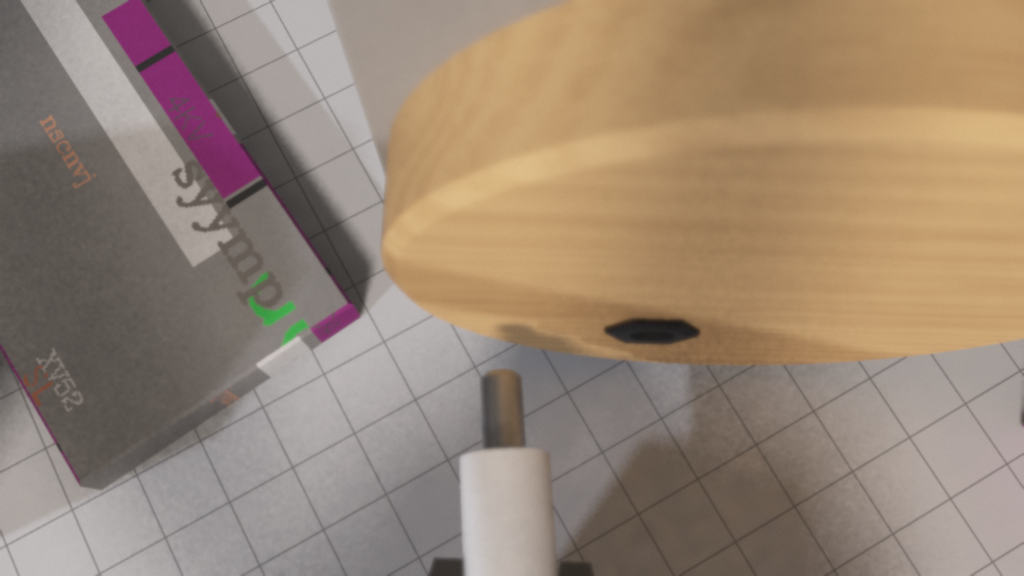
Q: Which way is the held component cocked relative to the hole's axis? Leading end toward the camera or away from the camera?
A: Away
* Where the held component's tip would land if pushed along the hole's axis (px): [502, 321]
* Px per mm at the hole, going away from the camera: 1.7

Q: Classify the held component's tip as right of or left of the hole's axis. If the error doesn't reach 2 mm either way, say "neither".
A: Left

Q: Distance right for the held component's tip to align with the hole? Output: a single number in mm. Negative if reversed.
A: 20
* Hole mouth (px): [652, 335]
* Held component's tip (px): [500, 372]

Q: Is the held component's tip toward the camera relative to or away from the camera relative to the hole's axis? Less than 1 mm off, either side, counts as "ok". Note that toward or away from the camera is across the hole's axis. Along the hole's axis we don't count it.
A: Toward

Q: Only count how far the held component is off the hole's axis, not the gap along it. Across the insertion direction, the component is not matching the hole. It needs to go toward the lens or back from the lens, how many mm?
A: Back from the lens, 7 mm.
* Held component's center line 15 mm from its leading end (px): [506, 488]
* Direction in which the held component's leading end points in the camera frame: [-0.05, -0.94, 0.33]
